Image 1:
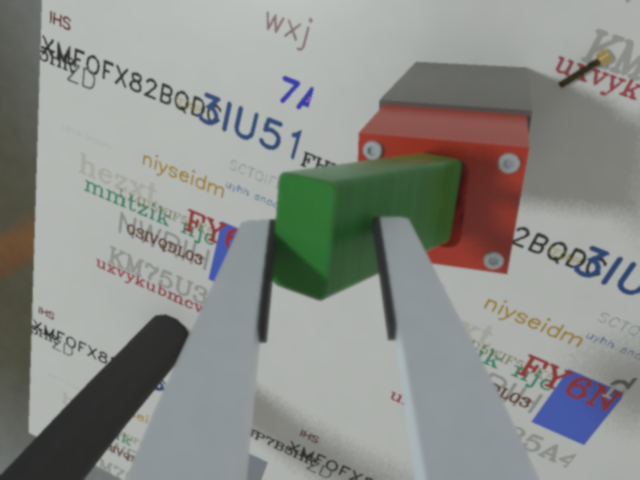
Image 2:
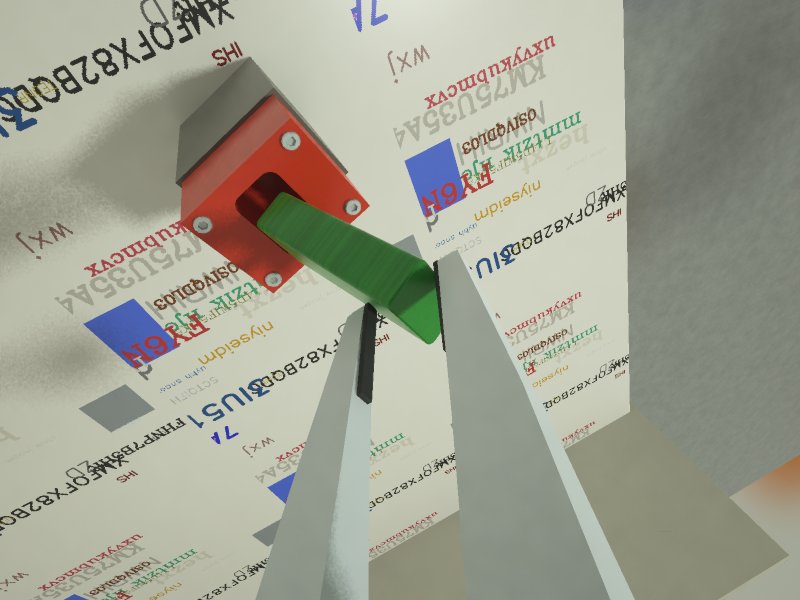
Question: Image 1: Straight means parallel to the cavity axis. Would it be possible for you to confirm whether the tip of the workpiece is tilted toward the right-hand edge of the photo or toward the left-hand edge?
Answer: It is tilted toward the right-hand edge.
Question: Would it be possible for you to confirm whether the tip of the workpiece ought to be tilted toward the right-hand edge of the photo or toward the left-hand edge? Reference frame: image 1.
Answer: It ought to be tilted toward the left-hand edge.
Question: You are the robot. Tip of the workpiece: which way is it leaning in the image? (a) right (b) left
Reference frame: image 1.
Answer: a
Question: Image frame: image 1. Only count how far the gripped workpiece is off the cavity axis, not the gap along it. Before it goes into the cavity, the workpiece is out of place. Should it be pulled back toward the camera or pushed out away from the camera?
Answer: Pushed out
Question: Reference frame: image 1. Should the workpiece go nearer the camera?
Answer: No
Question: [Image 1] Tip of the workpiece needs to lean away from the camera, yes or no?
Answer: No
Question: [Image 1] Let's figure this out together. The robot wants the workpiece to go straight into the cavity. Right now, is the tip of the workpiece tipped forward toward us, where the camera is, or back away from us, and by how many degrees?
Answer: Back away from us, 8 degrees.
